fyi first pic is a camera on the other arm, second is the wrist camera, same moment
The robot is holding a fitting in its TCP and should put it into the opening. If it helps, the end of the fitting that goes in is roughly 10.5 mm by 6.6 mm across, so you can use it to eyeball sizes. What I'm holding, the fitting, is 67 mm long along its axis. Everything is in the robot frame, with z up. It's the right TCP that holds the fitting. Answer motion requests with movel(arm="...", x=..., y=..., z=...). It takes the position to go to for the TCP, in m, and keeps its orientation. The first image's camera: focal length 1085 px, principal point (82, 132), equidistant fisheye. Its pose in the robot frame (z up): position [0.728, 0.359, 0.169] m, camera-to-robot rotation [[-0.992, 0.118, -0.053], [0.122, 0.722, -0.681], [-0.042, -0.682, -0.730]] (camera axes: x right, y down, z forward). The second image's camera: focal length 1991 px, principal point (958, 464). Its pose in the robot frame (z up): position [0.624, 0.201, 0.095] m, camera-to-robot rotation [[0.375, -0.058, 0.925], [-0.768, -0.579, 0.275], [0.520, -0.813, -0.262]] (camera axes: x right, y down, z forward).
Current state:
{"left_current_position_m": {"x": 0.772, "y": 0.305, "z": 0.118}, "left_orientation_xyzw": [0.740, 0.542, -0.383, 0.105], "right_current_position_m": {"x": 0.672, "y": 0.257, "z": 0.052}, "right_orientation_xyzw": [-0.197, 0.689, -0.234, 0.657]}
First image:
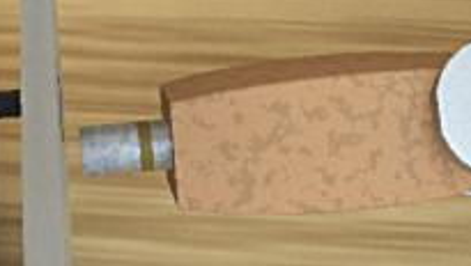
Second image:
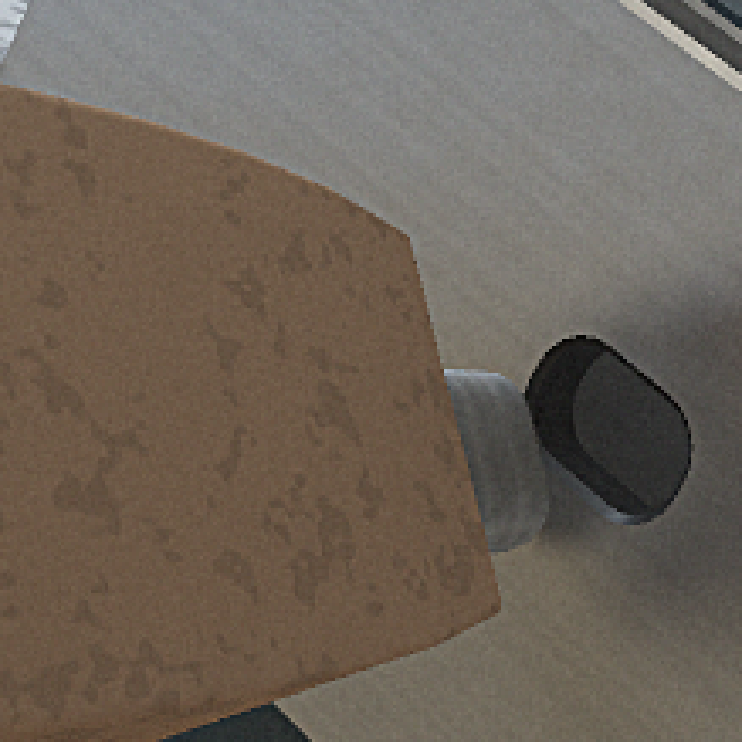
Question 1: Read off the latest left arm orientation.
[0.740, 0.542, -0.383, 0.105]
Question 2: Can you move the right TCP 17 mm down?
movel(arm="right", x=0.672, y=0.257, z=0.035)
